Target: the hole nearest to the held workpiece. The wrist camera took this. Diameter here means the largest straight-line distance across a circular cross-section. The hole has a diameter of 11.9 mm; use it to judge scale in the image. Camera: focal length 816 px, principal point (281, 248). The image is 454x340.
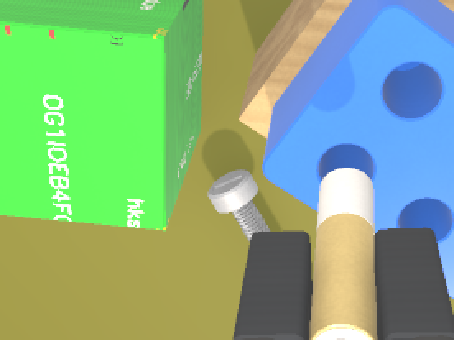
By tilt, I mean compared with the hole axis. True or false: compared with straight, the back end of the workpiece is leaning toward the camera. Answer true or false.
false
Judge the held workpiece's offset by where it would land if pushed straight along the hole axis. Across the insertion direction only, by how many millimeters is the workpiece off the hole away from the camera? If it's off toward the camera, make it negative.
-3.3 mm
